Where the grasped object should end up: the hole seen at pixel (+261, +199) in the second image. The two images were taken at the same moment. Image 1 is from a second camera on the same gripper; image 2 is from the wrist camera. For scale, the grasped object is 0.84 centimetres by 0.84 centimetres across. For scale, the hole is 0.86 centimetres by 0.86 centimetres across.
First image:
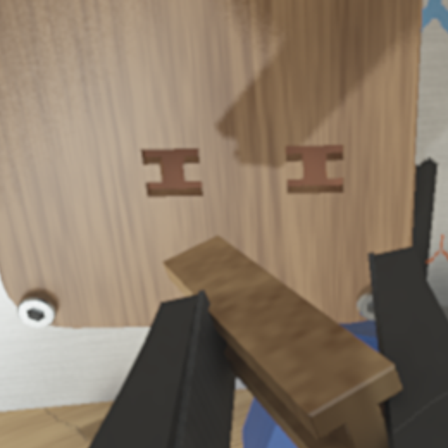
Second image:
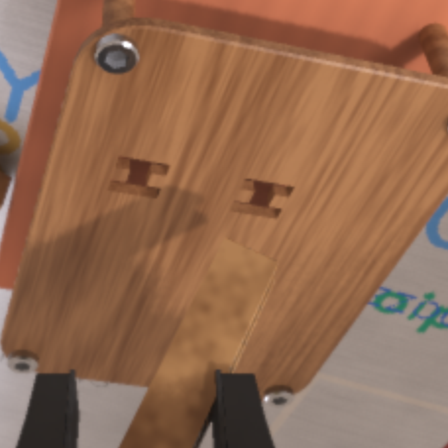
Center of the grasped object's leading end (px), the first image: [200, 274]
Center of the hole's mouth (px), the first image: [172, 173]
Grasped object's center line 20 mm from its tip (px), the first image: [249, 320]
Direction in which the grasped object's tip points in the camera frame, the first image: [-0.38, -0.10, 0.92]
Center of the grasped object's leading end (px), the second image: [250, 259]
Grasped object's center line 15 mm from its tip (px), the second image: [206, 351]
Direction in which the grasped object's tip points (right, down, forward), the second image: [0.47, -0.73, 0.49]
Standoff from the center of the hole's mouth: 17.2 mm
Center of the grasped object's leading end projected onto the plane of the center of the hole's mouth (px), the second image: [240, 172]
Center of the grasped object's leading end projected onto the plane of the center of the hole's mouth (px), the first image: [212, 201]
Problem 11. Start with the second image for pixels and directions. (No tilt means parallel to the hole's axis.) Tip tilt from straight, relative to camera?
11° toward the camera.
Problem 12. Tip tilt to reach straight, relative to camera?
11° away from the camera.
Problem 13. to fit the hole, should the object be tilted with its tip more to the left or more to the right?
left
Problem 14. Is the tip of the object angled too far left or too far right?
Too far right
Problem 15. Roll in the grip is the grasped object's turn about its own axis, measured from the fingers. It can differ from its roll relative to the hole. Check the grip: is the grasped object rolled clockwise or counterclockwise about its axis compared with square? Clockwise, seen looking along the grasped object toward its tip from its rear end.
Counterclockwise
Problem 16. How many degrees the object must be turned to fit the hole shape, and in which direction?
14° clockwise
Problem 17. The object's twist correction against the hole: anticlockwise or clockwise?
The twist correction is clockwise.
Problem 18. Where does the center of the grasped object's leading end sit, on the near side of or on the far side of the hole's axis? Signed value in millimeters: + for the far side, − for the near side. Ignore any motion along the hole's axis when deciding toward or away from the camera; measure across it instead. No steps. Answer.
-7.2
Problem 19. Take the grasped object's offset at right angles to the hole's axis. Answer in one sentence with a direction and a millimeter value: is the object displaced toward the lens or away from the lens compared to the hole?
It is displaced 7.2 mm toward the lens.
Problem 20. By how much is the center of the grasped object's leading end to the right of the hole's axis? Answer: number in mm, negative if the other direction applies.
-2.9
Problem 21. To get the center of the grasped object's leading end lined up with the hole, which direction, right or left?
Right
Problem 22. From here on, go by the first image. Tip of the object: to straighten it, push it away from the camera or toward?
Toward
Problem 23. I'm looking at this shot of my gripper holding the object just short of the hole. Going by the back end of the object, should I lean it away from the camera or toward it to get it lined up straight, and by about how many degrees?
Away from the camera, 28°
